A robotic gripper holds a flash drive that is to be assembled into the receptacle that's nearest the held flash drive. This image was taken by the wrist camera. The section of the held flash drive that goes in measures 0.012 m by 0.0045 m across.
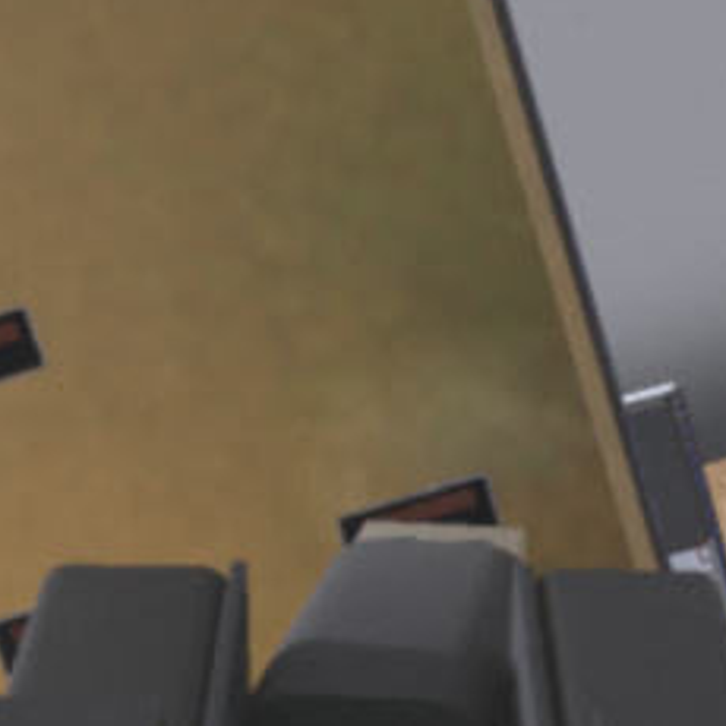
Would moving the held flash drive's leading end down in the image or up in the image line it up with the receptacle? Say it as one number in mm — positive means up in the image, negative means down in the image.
-0.3
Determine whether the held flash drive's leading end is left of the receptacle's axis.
no
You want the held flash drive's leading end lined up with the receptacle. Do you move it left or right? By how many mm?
left, 3.1 mm
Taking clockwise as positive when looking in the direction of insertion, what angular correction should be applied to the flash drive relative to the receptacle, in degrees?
-19°
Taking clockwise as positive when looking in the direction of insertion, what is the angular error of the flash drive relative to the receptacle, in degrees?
19°
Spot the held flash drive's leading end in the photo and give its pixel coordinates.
[445, 554]
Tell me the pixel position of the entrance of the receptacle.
[419, 526]
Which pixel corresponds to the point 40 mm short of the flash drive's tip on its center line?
[382, 709]
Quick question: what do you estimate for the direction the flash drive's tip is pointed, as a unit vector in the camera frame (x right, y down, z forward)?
[0.11, -0.31, 0.94]
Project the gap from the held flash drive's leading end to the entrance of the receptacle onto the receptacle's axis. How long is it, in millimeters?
Can't tell exactly from nearly end-on: roughly 5 to 23 mm. A look from the side would settle it.
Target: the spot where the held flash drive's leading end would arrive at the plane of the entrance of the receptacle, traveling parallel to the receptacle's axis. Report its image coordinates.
[457, 522]
